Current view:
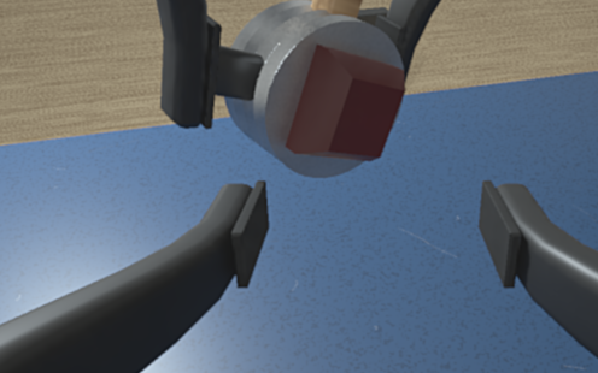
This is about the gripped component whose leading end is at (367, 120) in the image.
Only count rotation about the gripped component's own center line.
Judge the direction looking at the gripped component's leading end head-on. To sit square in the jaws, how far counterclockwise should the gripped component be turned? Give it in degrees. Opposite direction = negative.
13
